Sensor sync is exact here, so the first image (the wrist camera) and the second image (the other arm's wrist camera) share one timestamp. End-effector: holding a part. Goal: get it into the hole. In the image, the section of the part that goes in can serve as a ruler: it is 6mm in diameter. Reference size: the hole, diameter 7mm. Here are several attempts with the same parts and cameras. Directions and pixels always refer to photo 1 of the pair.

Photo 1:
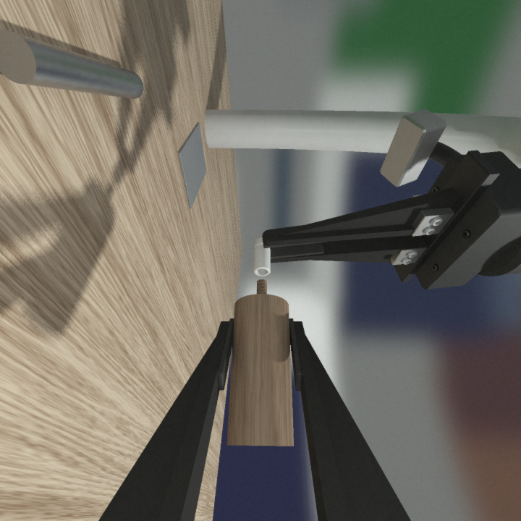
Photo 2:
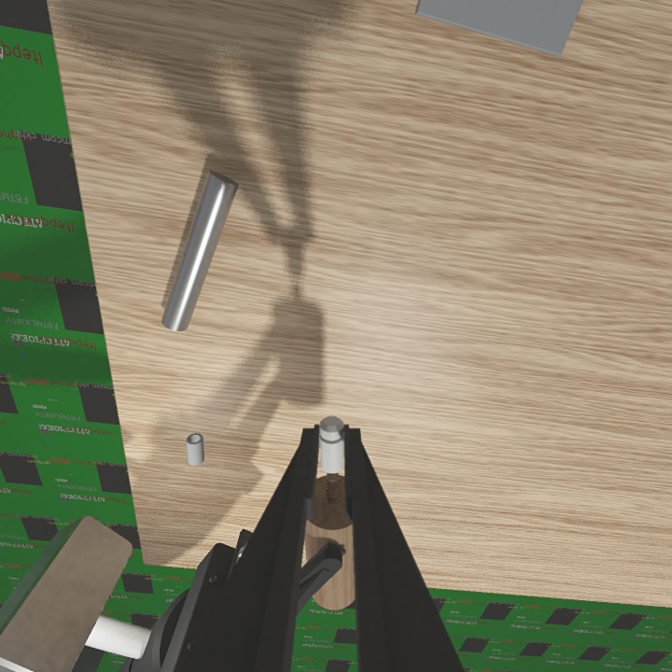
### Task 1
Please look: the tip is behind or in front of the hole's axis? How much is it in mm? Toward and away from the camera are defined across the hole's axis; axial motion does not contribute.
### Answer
0.0 mm

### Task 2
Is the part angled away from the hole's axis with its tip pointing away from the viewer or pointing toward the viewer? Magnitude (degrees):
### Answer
0.0 degrees

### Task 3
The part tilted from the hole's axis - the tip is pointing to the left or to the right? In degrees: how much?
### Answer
0.0 degrees

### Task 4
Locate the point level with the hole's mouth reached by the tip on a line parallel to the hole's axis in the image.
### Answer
(262, 272)

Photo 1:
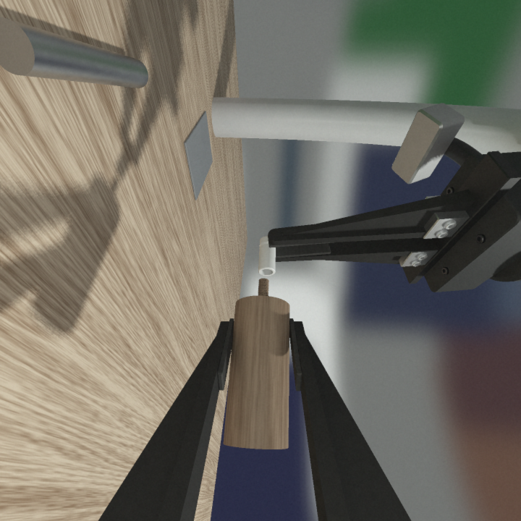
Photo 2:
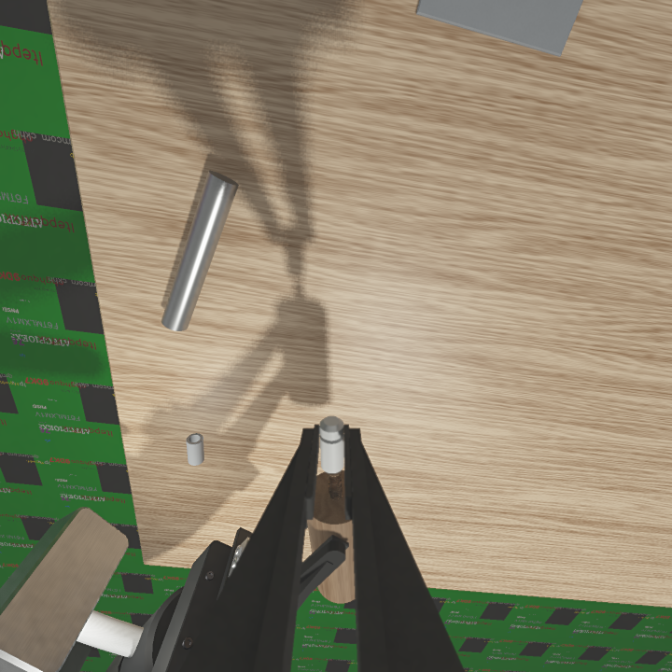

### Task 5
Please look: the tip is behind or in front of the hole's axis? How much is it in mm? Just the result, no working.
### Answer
Behind, 0.7 mm

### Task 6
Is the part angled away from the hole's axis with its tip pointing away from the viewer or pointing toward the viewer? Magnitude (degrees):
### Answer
Toward, 2.1 degrees

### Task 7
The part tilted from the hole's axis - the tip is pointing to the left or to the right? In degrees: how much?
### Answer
Right, 0.5 degrees

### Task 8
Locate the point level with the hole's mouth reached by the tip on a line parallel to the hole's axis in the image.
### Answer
(264, 272)

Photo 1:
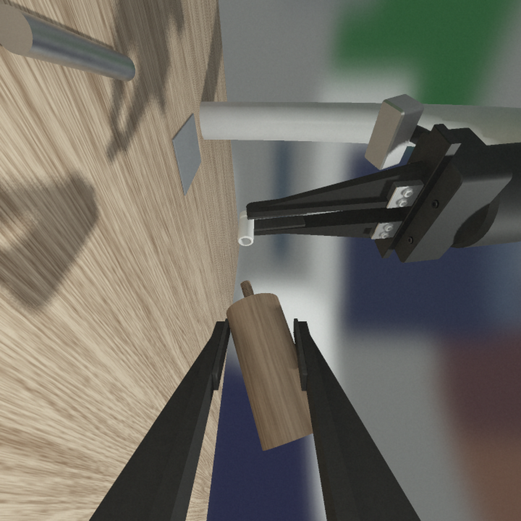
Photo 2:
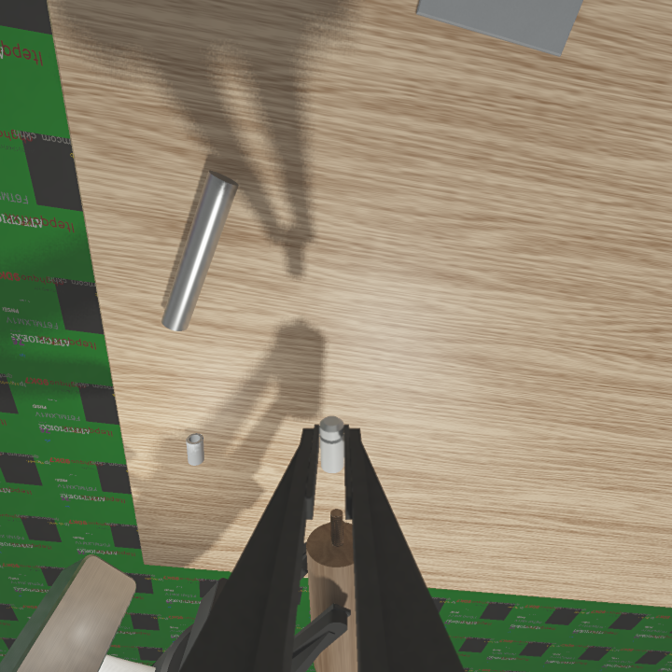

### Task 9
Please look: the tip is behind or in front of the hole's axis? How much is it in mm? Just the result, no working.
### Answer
Behind, 1.4 mm

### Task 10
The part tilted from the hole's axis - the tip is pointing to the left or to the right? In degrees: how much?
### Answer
Left, 17.8 degrees

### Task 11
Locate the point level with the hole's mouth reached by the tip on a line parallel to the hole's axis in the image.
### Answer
(247, 243)

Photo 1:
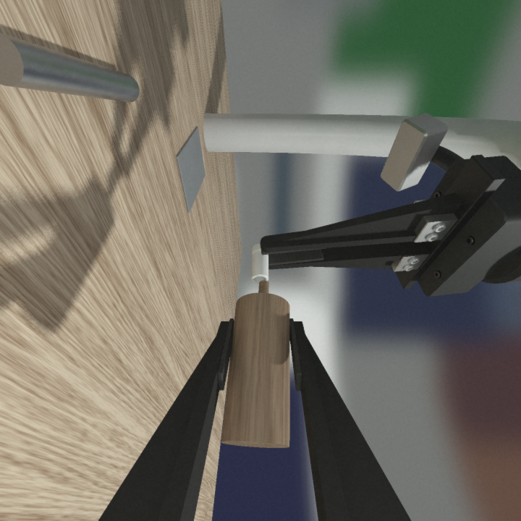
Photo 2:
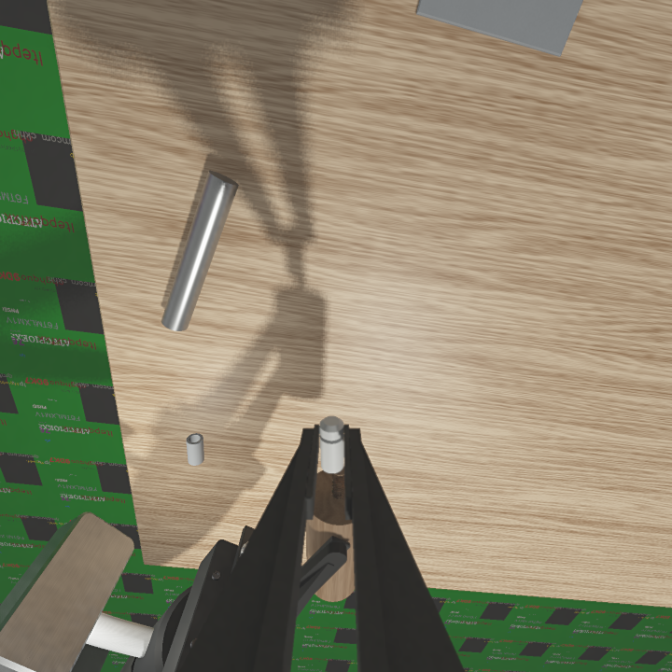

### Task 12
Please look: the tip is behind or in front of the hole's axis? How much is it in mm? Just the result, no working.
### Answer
Behind, 3.2 mm

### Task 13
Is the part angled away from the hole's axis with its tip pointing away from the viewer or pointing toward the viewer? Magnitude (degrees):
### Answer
Away, 3.0 degrees

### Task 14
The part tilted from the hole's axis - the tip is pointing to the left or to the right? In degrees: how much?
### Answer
Right, 2.4 degrees

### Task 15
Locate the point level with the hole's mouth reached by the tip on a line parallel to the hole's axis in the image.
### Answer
(264, 282)

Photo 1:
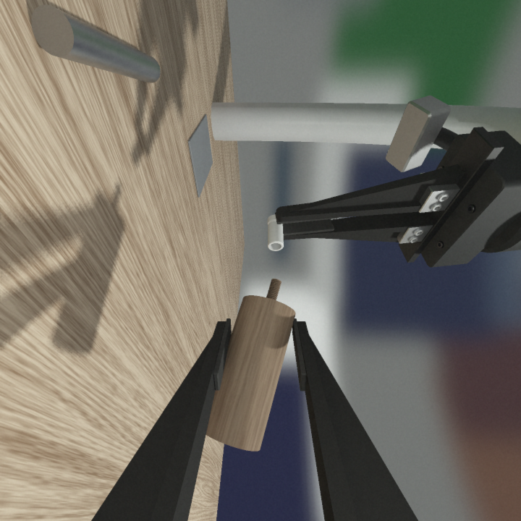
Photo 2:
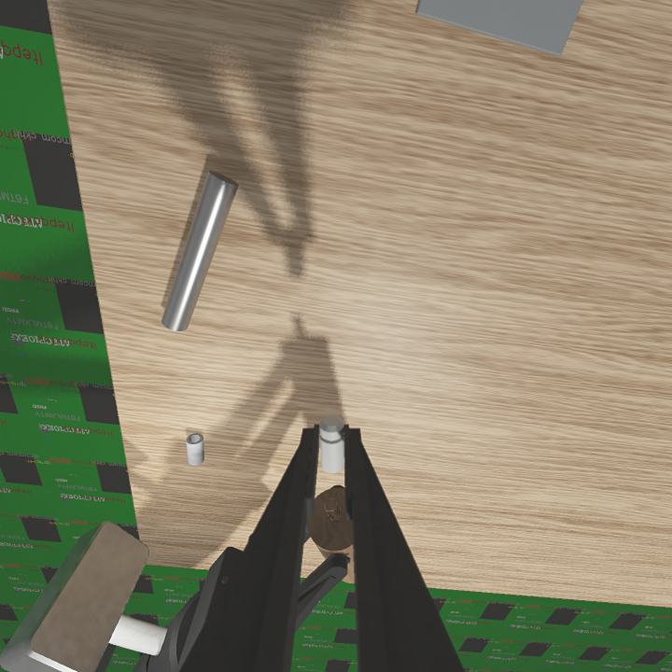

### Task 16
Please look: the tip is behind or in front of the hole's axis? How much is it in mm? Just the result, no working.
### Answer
In front, 1.3 mm

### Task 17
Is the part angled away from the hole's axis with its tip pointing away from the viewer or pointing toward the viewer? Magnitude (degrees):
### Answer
Toward, 8.3 degrees

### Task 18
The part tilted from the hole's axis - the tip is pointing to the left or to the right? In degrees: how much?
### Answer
Right, 16.7 degrees

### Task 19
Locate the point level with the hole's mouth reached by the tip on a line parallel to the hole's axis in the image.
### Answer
(275, 245)
